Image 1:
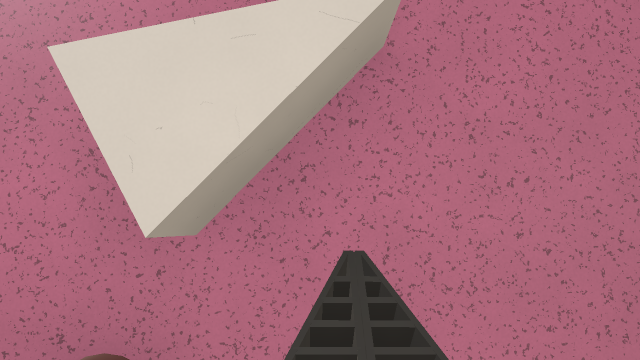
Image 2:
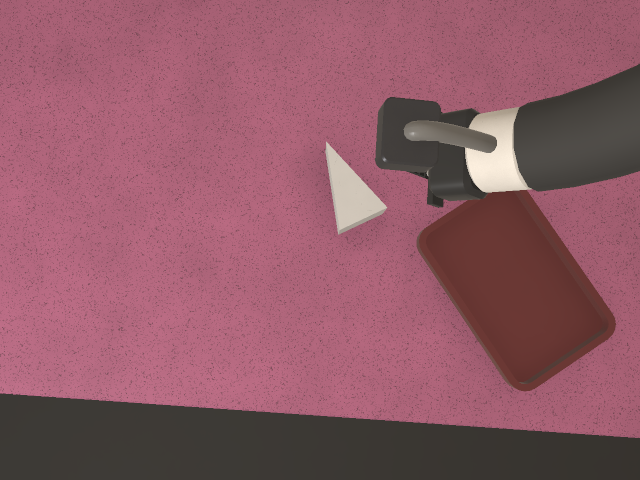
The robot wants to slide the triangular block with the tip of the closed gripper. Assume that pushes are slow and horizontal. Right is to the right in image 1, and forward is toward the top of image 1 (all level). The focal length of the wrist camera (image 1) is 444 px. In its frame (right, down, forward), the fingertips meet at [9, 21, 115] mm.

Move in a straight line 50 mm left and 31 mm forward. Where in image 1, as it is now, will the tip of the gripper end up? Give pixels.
[162, 144]

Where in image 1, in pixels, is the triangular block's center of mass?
[222, 107]

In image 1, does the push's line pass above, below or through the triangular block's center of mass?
Below it

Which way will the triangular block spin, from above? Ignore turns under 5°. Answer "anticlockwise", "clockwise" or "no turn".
clockwise
